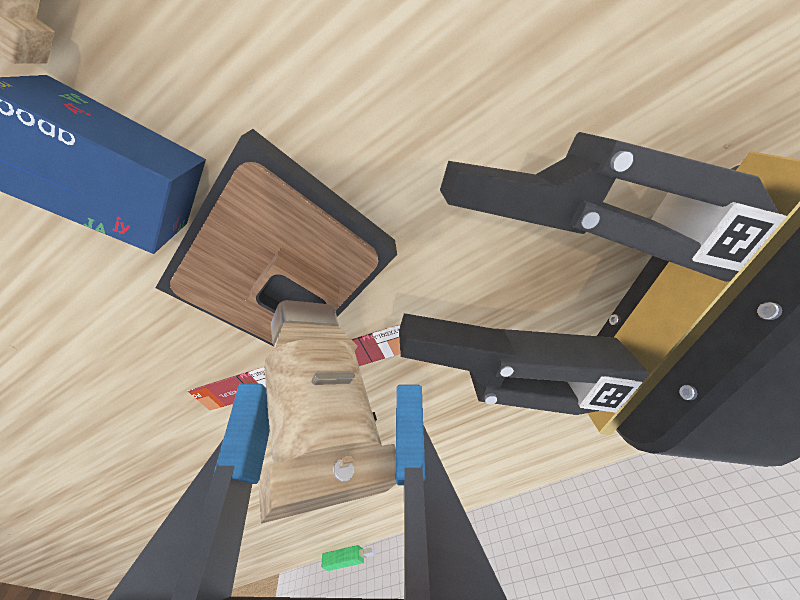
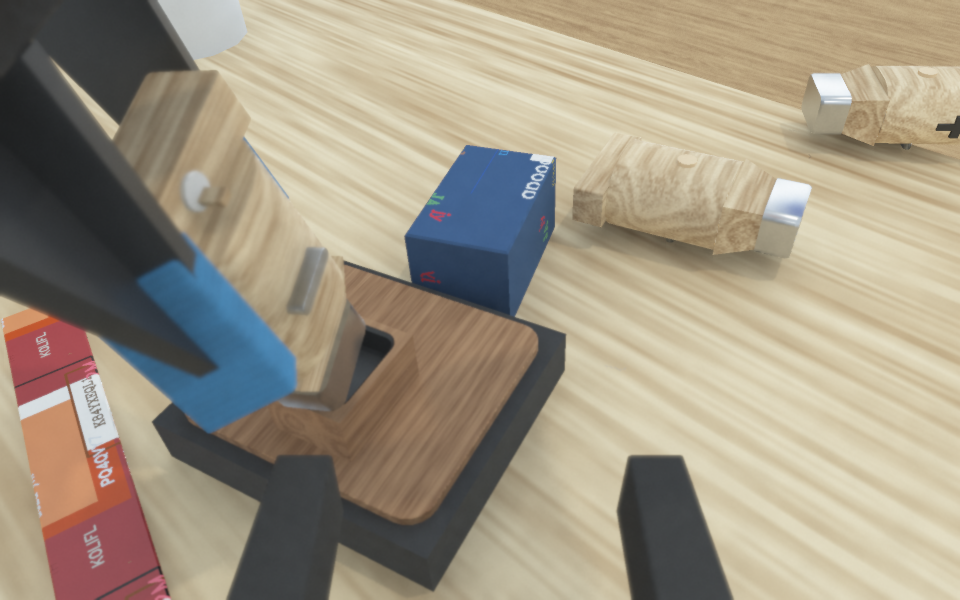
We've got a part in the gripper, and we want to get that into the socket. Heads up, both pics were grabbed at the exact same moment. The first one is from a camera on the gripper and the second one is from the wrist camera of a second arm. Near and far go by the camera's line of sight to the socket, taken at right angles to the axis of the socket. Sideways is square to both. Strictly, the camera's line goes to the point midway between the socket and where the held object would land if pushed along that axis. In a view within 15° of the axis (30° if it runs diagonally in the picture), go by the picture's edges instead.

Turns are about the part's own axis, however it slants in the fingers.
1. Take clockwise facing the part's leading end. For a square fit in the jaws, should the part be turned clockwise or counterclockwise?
Clockwise
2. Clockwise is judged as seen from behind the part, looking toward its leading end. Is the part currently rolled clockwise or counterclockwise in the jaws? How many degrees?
Clockwise, 29 degrees
